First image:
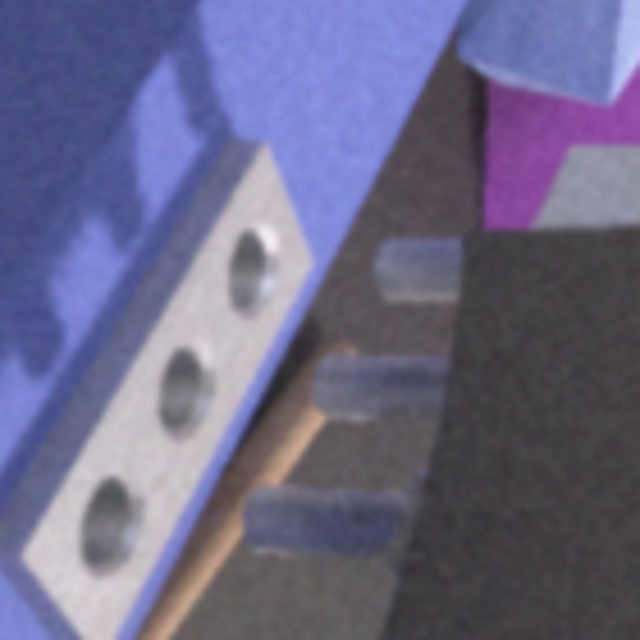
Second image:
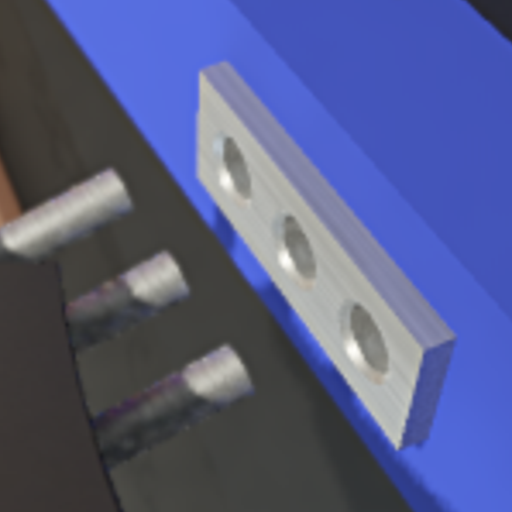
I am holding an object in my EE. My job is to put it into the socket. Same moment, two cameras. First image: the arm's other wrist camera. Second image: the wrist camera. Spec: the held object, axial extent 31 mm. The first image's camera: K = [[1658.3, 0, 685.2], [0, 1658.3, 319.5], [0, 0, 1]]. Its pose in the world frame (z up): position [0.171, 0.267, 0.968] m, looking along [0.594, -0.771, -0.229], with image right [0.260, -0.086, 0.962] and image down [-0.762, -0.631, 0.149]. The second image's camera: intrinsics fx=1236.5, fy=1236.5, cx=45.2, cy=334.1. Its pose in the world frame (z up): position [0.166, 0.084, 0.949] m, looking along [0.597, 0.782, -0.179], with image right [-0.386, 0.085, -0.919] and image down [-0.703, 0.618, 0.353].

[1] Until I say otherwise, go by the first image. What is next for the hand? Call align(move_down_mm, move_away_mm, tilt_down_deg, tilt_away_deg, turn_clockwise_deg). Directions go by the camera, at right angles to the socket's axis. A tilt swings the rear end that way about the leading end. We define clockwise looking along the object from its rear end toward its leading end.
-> align(2.1, -1.2, 6, 10, -2)
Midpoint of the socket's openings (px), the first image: [187, 389]
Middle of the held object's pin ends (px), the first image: [331, 386]
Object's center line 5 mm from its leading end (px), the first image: [388, 388]
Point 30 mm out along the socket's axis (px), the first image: [565, 456]
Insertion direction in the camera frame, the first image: [-0.96, -0.15, 0.23]
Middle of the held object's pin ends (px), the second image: [177, 274]
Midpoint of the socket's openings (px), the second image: [293, 250]
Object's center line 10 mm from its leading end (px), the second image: [82, 325]
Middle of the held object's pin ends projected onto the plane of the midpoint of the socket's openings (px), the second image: [280, 234]
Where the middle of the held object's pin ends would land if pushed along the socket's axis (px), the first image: [201, 363]
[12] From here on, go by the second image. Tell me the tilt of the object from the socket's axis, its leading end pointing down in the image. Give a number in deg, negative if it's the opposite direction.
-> -7
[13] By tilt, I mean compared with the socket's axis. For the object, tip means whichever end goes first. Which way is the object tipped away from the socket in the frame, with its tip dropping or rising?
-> rising
